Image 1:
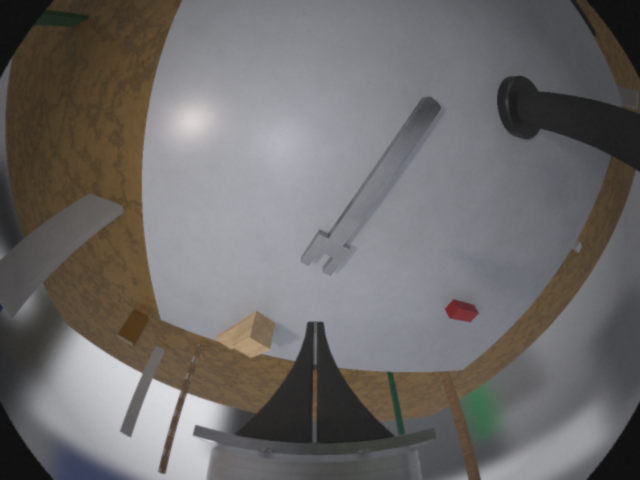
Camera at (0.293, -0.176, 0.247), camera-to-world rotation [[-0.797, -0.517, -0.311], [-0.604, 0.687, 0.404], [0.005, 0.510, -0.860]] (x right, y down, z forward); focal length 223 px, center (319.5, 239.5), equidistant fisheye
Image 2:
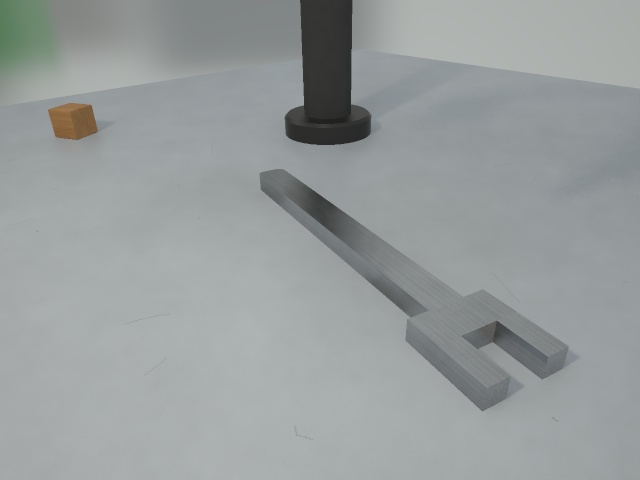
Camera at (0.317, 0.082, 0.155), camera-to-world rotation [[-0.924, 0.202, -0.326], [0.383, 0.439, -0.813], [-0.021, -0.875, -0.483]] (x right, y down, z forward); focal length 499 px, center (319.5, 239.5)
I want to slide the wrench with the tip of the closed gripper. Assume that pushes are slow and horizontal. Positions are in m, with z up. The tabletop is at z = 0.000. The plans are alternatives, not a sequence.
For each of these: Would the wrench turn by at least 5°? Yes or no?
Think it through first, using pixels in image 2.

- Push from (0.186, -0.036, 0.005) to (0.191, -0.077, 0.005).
Center of mass: (367, 253)
Path: (506, 363) to (441, 312)
The line of the push goes through the center of mass.
That leaves almost no lever to turn it.
Answer: No

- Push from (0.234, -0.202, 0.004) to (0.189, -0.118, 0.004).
Center of mass: (367, 253)
Path: (277, 224) to (401, 272)
Looking along the push, its line passes 0.002 m right of the center of mass.
That leaves almost no lever to turn it.
Answer: No
